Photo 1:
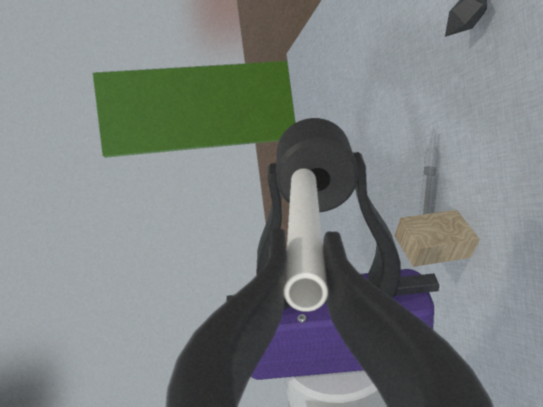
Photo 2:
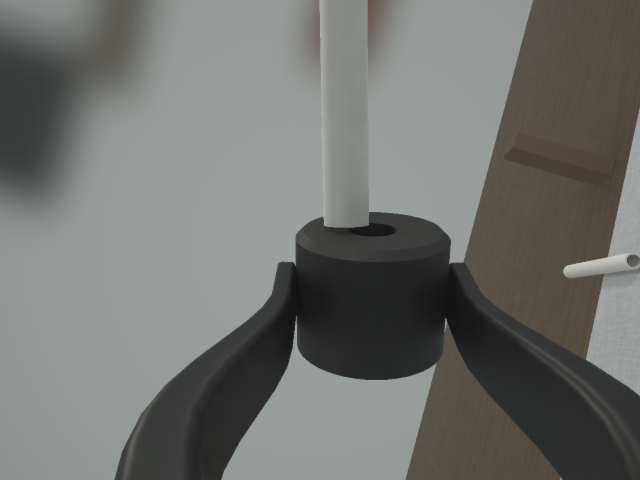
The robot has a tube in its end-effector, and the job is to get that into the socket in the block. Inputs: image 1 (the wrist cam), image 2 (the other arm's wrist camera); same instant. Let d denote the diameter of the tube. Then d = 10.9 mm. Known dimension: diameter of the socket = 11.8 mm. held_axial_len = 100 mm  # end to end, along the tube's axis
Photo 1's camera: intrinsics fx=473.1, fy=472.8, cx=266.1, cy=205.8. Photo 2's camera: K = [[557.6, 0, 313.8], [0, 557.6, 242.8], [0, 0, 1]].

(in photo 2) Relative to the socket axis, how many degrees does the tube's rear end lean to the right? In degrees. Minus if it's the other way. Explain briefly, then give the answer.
Leading end at (346, 224)
30 mm back along its center line: (344, 97)
If it were straight, that would be at (348, 97)
The difference has a component of 3.8 px to the left
At about 4.34 px/mm, that's 3.8 / 4.34 = 0.9 mm
Its rear end leans asin(0.9 / 30) = 2° that way, so its leading end points to the right
Final answer: -2
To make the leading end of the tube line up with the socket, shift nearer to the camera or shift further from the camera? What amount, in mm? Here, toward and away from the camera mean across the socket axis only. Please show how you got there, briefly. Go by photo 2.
Photo 2: leading end at (346, 224), socket at (372, 229)
Photo 1: leading end at (303, 180), socket at (317, 179)
Let g be the gap along the axis, d the offset away from photo 2's camera, and s the offset to the right in photo 2
s ≈ -6.3 mm
In photo 2 it looks 1.0 mm out along the axis: 0.96 g + 0.28 d + 0.01 s = 1.0
In photo 1 it looks -0.7 mm out along the axis: 0.43 g - 0.9 d + 0.09 s = -0.7
Solving: g = 0.9 mm, d = 0.6 mm
Final answer: 0.6 mm nearer
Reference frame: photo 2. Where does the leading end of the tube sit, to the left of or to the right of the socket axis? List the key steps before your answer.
Leading end at (346, 224), socket at (372, 229)
Gap along the axis ≈ 0.9 mm
Pushed straight in, it lands at (346, 228)
Its miss has a component of 26.0 px to the left
Scale that way ≈ 4.14 px/mm
Offset = 26.0 / 4.14 = 6.3 mm
Final answer: left
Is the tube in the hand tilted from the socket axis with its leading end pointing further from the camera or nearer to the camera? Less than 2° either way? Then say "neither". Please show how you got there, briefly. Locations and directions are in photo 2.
If it were straight, the tube would be seen about 74° from end-on
It's seen about 83° from end-on
Its rear end leans 83 - 74 = 9° further from the camera, so its leading end points nearer to the camera
Final answer: nearer
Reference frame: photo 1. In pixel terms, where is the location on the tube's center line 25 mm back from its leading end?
(303, 198)
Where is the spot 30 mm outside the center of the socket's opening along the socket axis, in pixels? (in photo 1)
(322, 211)
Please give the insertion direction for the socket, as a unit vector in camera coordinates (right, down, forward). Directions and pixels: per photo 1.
[0.02, -0.47, 0.88]
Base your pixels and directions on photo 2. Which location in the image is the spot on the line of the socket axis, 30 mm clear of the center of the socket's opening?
(375, 101)
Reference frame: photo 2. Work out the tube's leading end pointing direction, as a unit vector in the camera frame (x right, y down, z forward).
[0.02, 0.99, 0.15]
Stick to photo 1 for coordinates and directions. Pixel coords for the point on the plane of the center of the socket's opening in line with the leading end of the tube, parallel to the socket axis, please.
(303, 179)
